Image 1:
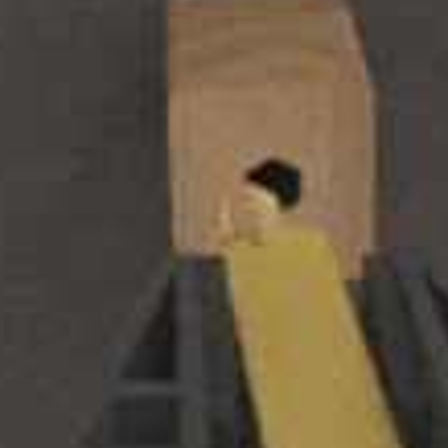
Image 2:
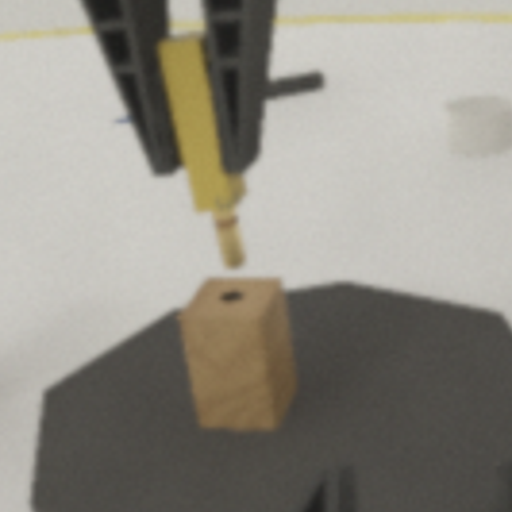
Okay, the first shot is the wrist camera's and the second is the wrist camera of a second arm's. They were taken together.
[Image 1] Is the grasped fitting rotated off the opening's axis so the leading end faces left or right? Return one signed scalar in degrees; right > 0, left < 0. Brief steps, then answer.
Leading end at [248, 209]
30 mm back along its center line: [294, 378]
If it were straight, that would be at [268, 383]
The difference has a component of 26.6 px right
At about 13.3 px/mm, that's 26.6 / 13.3 = 2.0 mm
Its rear end leans asin(2.0 / 30) = 4° that way, so its leading end points left
=> -4
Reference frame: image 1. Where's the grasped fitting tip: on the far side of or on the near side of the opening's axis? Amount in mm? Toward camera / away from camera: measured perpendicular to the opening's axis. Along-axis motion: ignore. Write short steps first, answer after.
Image 1: leading end at [248, 209], opening at [273, 187]
Image 2: leading end at [235, 265], opening at [231, 296]
Let g be the gap along the axis, d the offset away from image 1's camera, and s the offset to the right in image 1
s ≈ -2.5 mm
In image 1 it looks 1.7 mm out along the axis: 0.43 g + 0.9 d + 0.02 s = 1.7
In image 2 it looks 6.7 mm out along the axis: 0.91 g + 0.4 d + 0.11 s = 6.7
Solving: g = 8.6 mm, d = -2.2 mm
=> near side, 2.2 mm
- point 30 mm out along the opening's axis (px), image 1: [296, 345]
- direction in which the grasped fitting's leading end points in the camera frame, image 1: [-0.10, -0.32, 0.94]
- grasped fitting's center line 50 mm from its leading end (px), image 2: [188, 45]
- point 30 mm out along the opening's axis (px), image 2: [213, 171]
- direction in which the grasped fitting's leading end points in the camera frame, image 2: [0.15, 0.88, 0.45]
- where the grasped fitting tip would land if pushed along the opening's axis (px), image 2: [240, 300]
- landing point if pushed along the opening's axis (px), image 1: [243, 170]
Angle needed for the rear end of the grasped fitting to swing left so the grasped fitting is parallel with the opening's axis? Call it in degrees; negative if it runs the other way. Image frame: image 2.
-4
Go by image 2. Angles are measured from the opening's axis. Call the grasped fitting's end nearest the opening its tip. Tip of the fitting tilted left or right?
Right
